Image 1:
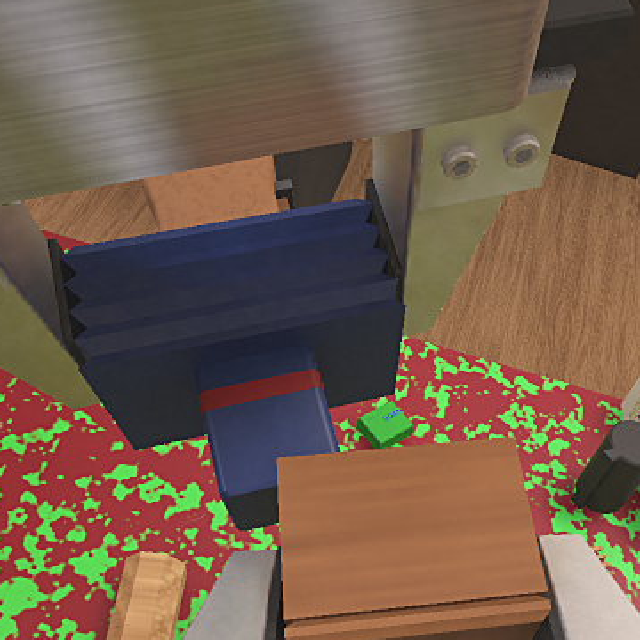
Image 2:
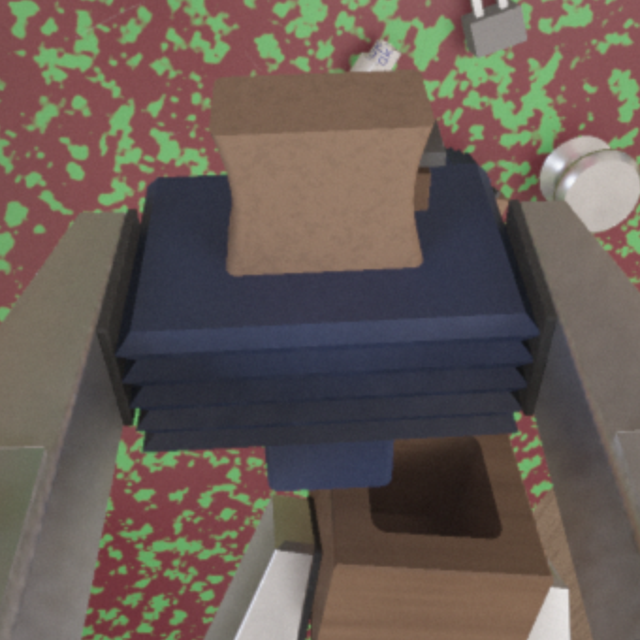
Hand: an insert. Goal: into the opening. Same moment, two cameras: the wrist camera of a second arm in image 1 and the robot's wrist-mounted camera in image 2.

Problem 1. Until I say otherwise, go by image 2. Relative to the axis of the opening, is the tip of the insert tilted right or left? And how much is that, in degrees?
right, 6°

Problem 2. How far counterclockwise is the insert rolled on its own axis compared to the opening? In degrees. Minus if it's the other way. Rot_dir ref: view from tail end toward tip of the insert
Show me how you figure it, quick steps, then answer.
Across its tip, its midline runs from (271, 439) to (382, 434)
Matched to the opening, that would run from (271, 438) to (382, 435)
So it's rolled about 1° counterclockwise
Final answer: 1

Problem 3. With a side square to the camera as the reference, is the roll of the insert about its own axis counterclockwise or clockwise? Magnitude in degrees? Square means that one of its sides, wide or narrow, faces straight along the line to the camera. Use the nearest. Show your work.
Across its tip, its midline runs from (271, 439) to (382, 434)
Square to the camera, that would run from (271, 438) to (382, 435)
So it's rolled about 2° counterclockwise
Final answer: counterclockwise, 2°

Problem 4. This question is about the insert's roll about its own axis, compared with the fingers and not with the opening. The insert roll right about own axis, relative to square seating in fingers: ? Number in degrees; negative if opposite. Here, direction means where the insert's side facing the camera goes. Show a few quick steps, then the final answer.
Across its tip, its midline runs from (271, 439) to (382, 434)
Square in the fingers, that would run from (271, 438) to (382, 435)
So it's rolled about 2° right
Final answer: 2

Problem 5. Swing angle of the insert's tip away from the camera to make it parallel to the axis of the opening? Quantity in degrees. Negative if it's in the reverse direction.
-11
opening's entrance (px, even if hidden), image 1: (396, 499)
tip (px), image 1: (288, 503)
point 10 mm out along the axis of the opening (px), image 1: (389, 443)
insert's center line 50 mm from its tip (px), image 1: (224, 241)
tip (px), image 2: (327, 437)
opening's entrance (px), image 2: (429, 479)
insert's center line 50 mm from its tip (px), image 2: (322, 194)
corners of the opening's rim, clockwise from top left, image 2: (361, 425), (477, 434), (505, 540), (372, 531)
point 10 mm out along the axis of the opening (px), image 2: (442, 434)
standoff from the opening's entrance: 3.3 mm
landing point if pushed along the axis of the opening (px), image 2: (324, 451)
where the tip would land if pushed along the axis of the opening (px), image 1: (289, 522)

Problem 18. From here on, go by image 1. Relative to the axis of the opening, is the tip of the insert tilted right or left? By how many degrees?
right, 9°

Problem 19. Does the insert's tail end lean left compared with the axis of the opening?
yes
